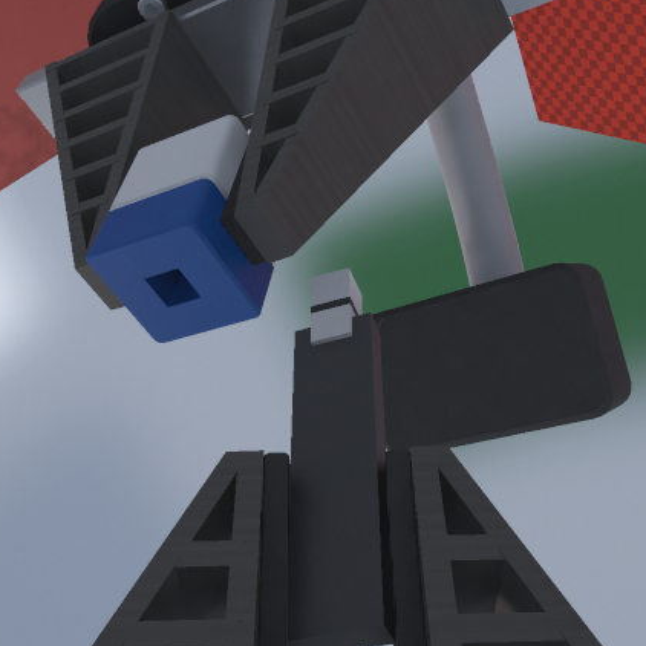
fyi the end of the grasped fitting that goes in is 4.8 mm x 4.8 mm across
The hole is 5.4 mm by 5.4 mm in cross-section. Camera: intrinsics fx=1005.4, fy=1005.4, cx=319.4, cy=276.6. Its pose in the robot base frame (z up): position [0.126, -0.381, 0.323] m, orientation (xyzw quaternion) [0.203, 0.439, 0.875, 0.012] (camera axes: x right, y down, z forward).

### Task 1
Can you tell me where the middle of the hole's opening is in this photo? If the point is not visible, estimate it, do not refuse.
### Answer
[172, 288]
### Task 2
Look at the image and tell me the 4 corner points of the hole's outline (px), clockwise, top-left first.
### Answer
[144, 278], [178, 268], [201, 297], [167, 307]
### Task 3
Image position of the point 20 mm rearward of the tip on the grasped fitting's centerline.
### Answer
[338, 413]
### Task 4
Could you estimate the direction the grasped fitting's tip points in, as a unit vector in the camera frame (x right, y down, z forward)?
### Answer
[0.01, -0.68, 0.74]
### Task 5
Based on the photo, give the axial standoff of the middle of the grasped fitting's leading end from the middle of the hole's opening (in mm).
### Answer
0.5
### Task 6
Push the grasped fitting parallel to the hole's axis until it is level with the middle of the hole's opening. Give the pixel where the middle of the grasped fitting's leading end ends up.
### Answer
[337, 282]
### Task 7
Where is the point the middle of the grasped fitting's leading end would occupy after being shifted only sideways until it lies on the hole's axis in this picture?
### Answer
[171, 291]
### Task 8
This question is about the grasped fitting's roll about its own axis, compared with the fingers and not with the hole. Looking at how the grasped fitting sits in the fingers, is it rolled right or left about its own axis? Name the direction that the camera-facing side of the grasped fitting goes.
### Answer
left
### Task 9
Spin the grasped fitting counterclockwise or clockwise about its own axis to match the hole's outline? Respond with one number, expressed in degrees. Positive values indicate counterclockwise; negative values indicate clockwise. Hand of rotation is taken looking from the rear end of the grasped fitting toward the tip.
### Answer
9
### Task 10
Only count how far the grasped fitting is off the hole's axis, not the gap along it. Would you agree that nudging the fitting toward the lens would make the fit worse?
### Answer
Yes
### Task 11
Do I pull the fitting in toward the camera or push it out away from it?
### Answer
Push it out away from the camera, 9.8 mm.
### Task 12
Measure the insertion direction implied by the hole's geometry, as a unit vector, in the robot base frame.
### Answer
[0.00, 1.00, -0.09]
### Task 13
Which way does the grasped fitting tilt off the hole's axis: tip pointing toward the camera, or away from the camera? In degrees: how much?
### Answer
3° away
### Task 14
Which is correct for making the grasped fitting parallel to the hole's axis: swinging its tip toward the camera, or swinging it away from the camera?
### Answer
toward
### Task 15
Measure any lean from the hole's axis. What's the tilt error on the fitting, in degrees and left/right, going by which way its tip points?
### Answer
9° left
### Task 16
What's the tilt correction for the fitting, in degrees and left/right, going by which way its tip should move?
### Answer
9° right
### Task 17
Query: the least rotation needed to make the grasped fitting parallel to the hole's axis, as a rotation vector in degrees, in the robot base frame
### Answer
[2, 1, 9]
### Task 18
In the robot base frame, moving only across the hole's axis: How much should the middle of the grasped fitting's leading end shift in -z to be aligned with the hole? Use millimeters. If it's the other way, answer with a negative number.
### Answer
3.5
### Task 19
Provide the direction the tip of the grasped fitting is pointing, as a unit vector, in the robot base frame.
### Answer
[0.16, 0.98, -0.13]
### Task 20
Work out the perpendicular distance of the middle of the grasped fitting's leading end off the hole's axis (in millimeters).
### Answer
21.7
